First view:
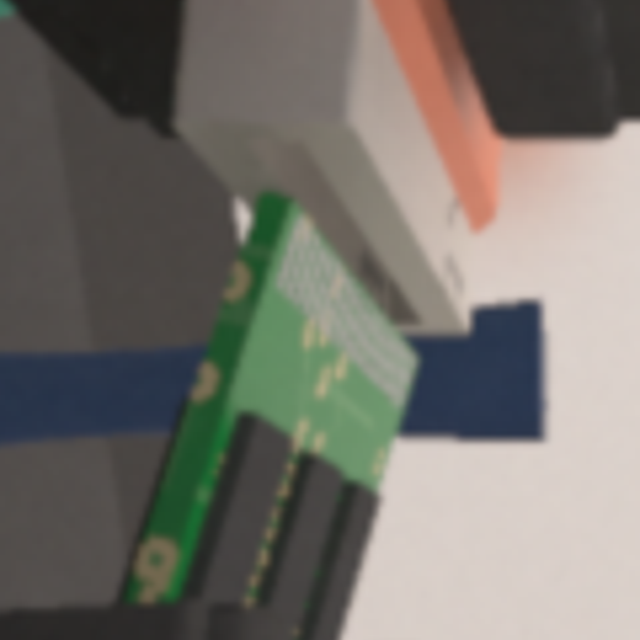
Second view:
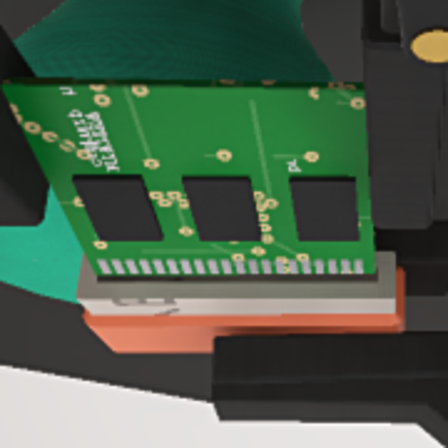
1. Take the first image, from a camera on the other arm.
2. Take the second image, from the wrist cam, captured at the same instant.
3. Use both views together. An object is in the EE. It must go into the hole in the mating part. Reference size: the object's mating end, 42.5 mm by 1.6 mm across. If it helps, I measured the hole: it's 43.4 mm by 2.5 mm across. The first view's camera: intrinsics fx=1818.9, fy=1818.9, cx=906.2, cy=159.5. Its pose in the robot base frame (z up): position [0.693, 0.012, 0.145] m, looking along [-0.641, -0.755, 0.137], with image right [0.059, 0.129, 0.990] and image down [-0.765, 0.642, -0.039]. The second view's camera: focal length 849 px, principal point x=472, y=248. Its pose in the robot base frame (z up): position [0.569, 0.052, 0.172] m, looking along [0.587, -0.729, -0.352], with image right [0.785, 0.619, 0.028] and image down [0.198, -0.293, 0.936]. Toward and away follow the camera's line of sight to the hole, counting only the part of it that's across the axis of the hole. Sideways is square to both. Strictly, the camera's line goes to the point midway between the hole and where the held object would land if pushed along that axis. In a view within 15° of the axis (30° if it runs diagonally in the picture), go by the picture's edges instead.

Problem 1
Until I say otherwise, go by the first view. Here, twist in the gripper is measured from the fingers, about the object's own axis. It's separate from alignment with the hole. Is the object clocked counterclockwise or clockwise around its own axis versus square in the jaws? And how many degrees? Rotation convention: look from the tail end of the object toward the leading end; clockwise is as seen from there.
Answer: 0°

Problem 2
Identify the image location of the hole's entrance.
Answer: x=353, y=250

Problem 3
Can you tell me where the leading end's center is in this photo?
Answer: x=354, y=288

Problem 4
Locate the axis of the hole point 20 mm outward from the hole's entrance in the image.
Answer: x=326, y=601

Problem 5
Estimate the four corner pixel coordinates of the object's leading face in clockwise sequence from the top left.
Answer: x=261, y=189, x=294, y=196, x=418, y=355, x=395, y=350

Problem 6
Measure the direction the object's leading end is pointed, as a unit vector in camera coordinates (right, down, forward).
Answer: [0.20, -0.93, 0.30]

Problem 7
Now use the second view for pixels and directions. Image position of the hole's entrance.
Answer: x=240, y=274

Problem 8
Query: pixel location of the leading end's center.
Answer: x=237, y=270

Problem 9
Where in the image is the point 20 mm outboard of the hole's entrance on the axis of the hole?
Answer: x=216, y=218

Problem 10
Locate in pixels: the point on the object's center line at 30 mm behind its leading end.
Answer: x=201, y=134

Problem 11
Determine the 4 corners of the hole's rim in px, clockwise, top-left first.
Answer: x=98, y=267, x=378, y=267, x=378, y=282, x=96, y=282

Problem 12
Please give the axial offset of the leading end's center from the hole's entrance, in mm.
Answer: 2.2 mm

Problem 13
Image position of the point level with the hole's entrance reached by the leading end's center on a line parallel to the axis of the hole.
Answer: x=240, y=276

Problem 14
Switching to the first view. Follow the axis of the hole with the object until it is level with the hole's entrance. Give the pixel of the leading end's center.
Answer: x=357, y=250

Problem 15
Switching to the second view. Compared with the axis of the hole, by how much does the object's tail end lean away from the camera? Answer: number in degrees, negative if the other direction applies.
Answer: 12

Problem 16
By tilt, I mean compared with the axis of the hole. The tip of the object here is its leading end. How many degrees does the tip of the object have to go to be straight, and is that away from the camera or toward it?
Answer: 12°, away from the camera
